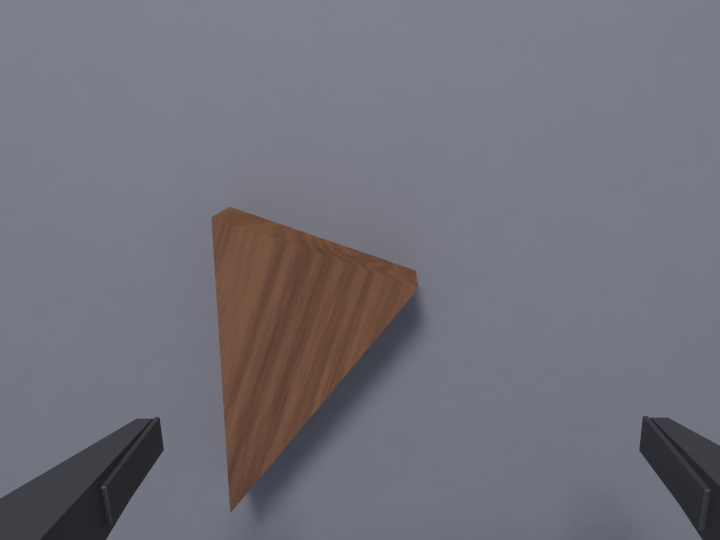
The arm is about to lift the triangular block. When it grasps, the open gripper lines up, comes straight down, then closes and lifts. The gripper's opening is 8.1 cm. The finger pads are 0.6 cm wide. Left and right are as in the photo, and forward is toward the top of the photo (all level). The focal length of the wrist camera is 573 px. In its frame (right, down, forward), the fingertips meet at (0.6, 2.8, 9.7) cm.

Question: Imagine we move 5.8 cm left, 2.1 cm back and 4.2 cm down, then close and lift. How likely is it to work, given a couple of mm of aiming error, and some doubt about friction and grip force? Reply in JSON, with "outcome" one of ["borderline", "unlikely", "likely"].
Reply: {"outcome": "borderline"}

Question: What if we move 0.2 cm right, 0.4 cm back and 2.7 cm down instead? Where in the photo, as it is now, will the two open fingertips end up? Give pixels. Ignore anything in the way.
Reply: (218, 384) and (594, 382)

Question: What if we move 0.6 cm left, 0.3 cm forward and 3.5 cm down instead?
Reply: (192, 339) and (547, 336)

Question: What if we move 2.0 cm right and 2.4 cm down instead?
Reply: (297, 375) and (691, 373)

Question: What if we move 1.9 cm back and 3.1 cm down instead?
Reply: (219, 436) and (572, 436)

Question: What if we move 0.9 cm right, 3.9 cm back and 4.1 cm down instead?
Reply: (268, 485) and (587, 487)

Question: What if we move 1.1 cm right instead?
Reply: (226, 435) and (710, 435)
